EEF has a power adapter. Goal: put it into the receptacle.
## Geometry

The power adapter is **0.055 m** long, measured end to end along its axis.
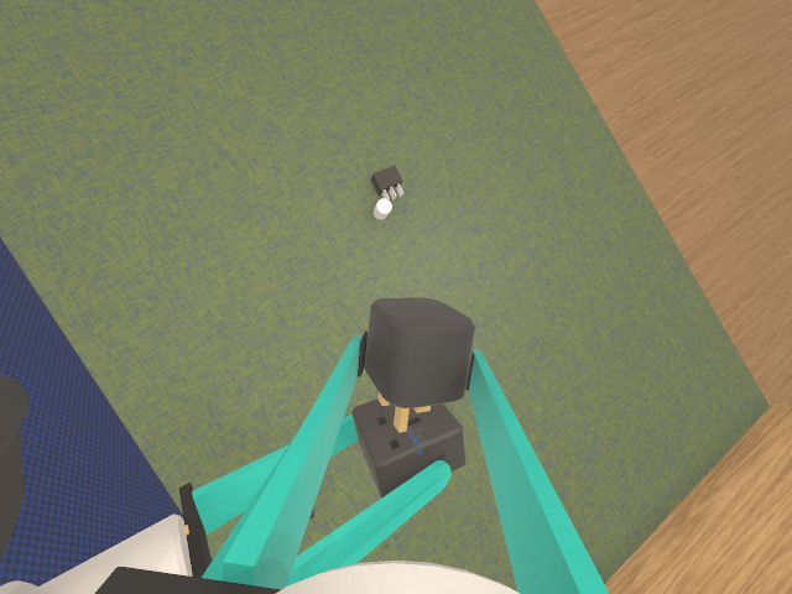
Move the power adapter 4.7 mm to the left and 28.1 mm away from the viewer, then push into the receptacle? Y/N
No. Tilt the power adapter's back end 15 degrees to the left and 6 degrees toward the viewer, pivoting on its leading end. Then make that move, and slide it straight in.

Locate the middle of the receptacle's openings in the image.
[402, 425]

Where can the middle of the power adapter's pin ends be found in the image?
[408, 412]

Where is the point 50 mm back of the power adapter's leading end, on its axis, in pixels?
[420, 319]

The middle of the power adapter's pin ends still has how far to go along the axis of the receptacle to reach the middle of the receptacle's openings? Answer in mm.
32.4 mm

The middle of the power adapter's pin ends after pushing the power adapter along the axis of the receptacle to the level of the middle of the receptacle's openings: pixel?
[416, 460]

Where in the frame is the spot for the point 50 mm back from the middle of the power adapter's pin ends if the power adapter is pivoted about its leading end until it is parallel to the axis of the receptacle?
[393, 325]
